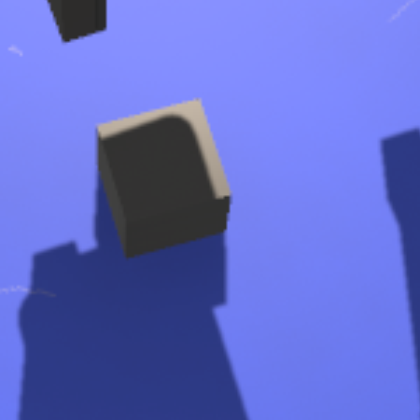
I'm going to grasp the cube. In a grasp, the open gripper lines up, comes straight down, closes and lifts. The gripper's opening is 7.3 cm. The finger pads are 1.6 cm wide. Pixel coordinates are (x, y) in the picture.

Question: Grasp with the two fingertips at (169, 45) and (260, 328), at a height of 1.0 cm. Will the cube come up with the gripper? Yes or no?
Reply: Yes
